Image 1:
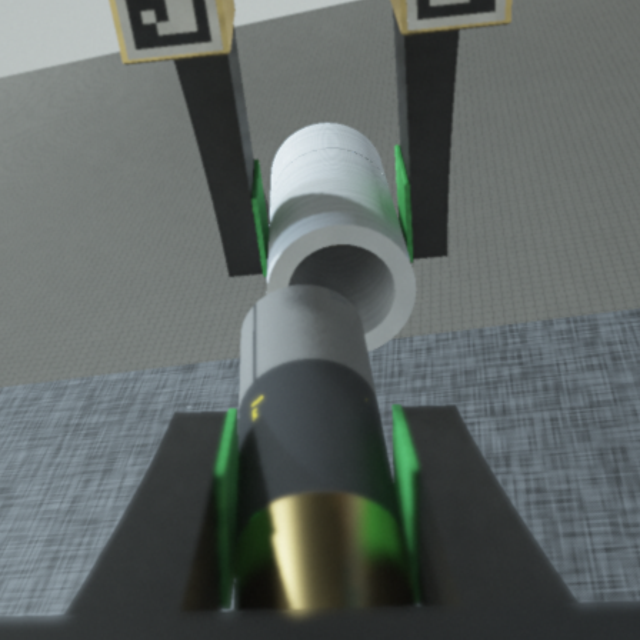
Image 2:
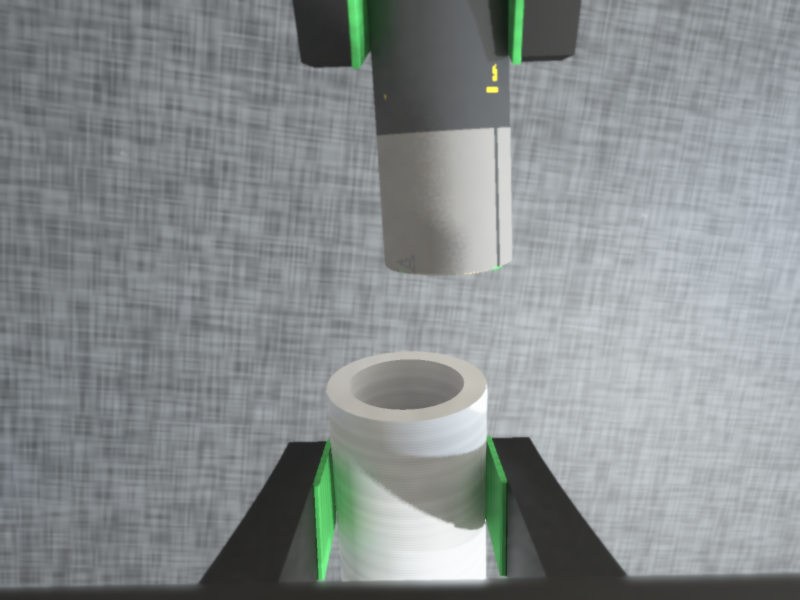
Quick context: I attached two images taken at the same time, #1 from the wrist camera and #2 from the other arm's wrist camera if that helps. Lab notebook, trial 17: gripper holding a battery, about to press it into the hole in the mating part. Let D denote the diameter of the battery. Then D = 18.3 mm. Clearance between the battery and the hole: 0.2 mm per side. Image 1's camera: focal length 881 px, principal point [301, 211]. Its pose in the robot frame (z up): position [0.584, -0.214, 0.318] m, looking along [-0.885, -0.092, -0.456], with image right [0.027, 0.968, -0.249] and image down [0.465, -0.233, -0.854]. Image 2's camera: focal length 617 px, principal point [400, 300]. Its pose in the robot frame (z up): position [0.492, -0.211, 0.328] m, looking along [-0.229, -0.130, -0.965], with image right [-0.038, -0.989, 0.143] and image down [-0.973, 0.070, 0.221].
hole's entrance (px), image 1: [341, 293]
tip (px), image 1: [302, 335]
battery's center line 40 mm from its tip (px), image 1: [319, 545]
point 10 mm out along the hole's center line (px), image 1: [345, 322]
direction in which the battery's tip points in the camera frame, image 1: [-0.05, -0.44, 0.89]
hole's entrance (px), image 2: [406, 382]
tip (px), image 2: [448, 263]
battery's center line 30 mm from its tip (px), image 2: [439, 40]
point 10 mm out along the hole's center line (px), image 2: [404, 324]
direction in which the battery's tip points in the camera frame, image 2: [0.06, 0.97, 0.25]
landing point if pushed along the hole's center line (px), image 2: [449, 394]
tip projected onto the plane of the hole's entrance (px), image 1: [300, 271]

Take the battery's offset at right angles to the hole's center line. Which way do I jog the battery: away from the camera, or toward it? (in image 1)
away

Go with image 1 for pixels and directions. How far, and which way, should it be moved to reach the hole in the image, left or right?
7 mm right

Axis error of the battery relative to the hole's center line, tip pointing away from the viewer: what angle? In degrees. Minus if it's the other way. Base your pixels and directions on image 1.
-3.5

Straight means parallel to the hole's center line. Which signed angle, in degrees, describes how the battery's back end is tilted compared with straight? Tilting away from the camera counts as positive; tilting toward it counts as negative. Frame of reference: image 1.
+3.5°

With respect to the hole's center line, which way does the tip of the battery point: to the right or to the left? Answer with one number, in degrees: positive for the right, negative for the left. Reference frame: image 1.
-1.5

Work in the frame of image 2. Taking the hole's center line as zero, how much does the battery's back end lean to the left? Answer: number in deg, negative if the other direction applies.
1.5
